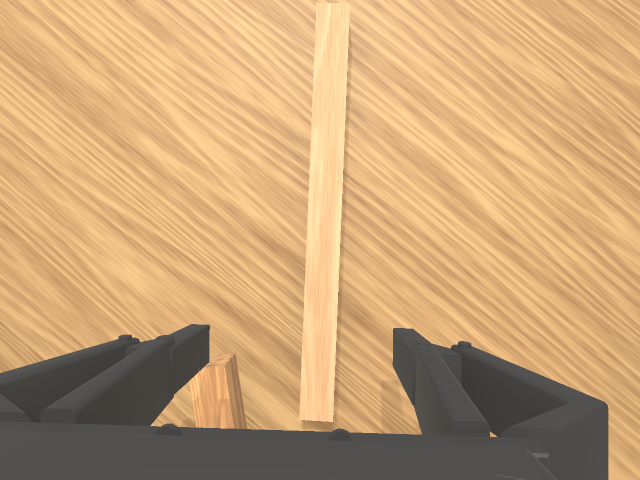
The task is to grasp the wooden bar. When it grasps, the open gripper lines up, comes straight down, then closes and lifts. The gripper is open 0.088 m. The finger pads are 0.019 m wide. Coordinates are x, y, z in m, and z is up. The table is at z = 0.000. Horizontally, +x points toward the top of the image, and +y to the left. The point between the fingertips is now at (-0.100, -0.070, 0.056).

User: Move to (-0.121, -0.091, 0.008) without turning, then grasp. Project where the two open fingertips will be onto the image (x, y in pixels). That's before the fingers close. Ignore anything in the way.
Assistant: (269, 356) and (412, 359)

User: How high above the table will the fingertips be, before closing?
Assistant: 0.008 m

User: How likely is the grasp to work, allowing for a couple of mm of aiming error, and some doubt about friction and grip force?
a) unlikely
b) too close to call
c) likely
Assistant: c

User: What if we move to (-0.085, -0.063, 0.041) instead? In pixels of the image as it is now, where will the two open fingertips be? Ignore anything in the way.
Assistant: (206, 306) and (372, 309)

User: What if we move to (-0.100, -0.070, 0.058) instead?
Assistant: (207, 346) and (393, 350)

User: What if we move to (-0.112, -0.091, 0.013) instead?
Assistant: (268, 343) and (414, 346)

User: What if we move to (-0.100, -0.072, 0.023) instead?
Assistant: (232, 327) and (384, 329)

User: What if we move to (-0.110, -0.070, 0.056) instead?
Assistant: (209, 365) and (392, 369)

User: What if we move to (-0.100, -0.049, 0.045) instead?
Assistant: (176, 336) and (345, 340)

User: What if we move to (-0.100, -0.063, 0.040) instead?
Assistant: (206, 334) and (372, 338)
